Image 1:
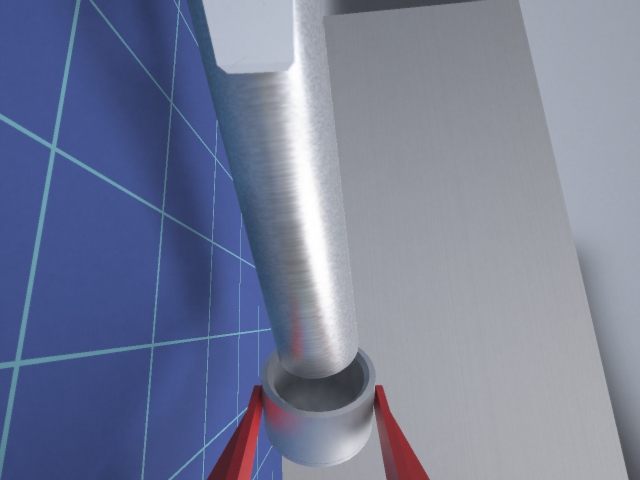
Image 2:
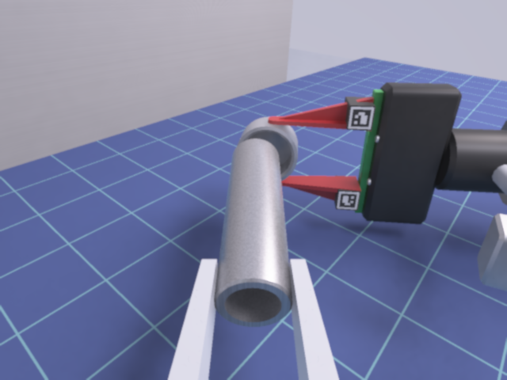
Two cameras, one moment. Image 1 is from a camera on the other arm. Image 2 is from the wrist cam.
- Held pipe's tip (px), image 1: [317, 345]
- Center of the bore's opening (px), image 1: [318, 369]
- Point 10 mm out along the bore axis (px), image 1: [318, 349]
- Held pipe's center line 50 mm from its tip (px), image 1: [298, 241]
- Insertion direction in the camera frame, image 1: [0.00, 0.94, 0.34]
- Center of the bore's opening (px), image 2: [266, 156]
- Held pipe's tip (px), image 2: [255, 159]
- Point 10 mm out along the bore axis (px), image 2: [265, 161]
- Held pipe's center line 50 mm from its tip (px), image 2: [254, 201]
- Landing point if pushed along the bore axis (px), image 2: [256, 156]
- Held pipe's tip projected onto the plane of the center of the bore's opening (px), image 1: [317, 357]

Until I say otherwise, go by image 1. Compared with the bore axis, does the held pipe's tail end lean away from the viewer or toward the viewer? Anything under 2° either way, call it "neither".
Toward

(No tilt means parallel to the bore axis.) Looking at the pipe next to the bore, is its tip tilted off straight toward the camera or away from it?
Its tip is tilted off away from the camera.

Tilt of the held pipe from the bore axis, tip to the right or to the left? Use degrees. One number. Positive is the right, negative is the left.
8

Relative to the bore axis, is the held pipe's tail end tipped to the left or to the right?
Left

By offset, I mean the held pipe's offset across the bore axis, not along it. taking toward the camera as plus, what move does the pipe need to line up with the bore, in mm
+7.4 mm
